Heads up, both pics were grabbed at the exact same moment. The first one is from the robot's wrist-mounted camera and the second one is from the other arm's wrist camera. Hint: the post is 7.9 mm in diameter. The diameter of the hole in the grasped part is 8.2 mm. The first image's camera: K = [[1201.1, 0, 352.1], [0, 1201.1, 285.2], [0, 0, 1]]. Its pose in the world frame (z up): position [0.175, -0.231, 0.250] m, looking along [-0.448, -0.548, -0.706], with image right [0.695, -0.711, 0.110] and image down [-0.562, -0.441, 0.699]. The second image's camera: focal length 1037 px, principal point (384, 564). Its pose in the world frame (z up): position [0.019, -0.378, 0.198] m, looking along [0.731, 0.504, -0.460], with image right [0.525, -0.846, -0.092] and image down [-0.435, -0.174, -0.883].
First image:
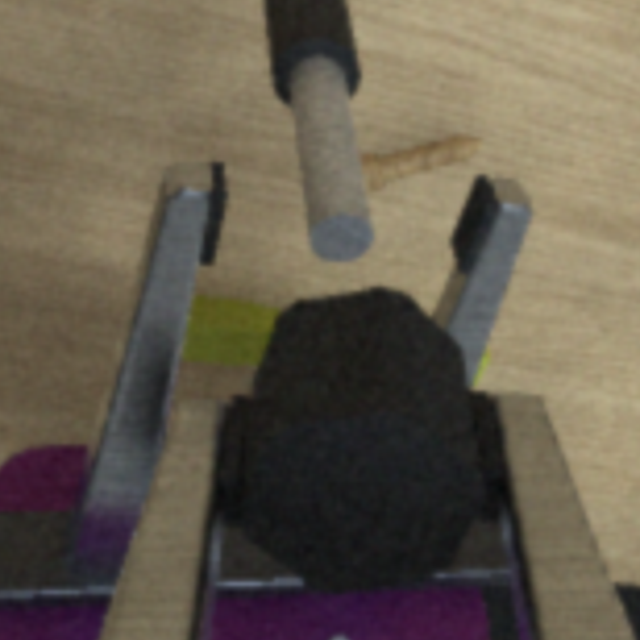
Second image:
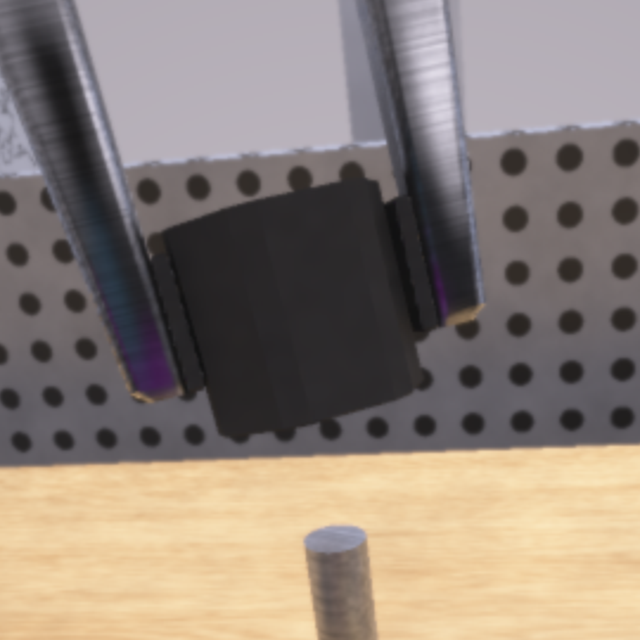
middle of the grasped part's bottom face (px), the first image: (358, 373)
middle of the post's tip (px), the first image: (341, 239)
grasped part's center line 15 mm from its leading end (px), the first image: (360, 459)
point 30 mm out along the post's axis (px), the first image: (371, 433)
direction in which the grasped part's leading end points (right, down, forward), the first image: [-0.01, -0.53, 0.85]
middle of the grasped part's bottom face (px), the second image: (323, 408)
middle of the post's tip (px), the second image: (335, 538)
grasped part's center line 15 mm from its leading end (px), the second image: (289, 274)
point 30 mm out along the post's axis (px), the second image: (304, 296)
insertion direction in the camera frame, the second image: [0.09, 0.88, 0.46]
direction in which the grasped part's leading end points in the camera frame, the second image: [0.23, 0.94, 0.26]
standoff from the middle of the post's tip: 18.2 mm
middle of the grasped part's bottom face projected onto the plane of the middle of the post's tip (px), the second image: (341, 552)
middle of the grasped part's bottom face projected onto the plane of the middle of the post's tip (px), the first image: (342, 263)

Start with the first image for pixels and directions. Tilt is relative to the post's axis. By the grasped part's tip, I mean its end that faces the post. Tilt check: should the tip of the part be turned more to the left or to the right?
left

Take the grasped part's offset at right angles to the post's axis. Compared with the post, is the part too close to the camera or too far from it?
Too far

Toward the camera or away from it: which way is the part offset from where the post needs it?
Away

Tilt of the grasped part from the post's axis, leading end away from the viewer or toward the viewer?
away

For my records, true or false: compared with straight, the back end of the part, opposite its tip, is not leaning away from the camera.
True

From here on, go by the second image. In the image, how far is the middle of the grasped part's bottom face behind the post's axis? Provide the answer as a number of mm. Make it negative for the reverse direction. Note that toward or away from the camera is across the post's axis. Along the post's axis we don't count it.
-4.0

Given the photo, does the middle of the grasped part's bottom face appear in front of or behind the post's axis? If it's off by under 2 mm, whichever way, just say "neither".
in front
